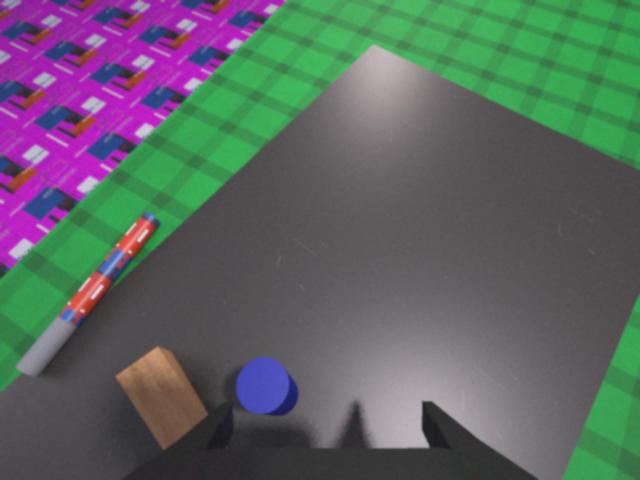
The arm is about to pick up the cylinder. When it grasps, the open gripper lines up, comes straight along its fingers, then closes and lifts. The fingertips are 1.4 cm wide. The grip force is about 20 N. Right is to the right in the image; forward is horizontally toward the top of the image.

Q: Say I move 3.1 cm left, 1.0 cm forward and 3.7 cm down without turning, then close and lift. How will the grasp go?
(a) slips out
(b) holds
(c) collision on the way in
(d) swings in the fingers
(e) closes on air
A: b
